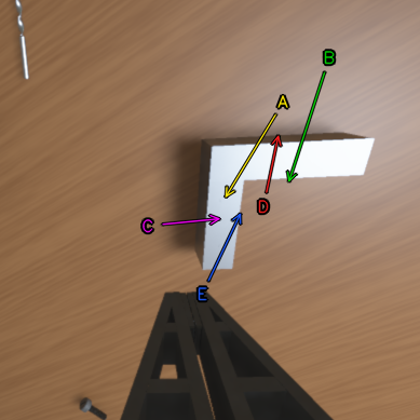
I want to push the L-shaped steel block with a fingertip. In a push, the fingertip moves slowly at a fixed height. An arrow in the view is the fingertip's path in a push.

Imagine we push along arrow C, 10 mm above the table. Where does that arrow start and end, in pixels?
From (162, 224) to (218, 218)

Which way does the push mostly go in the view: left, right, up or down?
right

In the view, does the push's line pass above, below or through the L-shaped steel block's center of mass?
Below it

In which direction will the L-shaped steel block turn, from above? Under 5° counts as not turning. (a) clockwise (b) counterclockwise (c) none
b
